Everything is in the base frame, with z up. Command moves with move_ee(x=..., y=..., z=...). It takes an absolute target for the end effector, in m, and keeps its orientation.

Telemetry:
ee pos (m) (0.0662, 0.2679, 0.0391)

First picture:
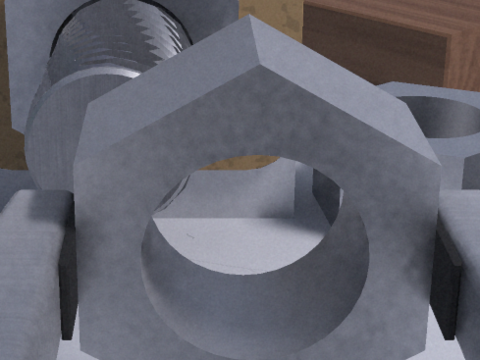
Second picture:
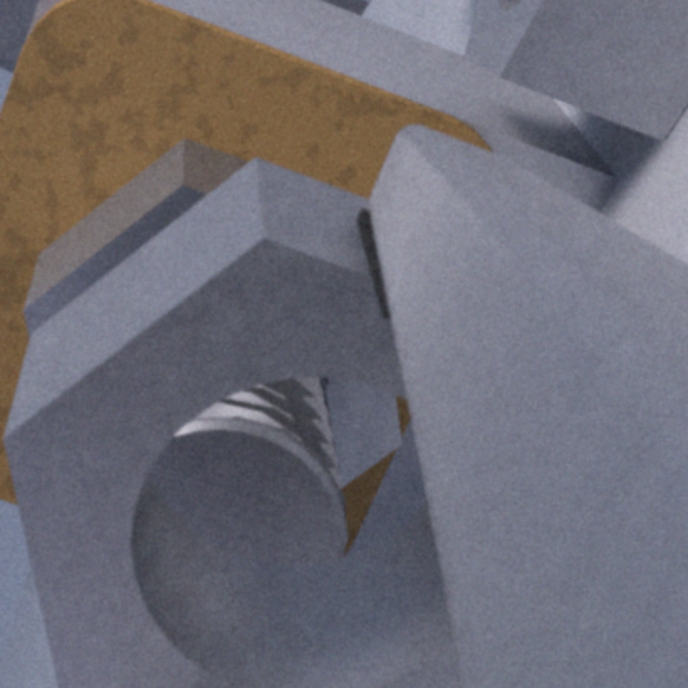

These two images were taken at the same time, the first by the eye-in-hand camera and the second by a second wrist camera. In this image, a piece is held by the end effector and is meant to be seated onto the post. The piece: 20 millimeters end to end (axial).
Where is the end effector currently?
(0.0662, 0.2679, 0.0391)
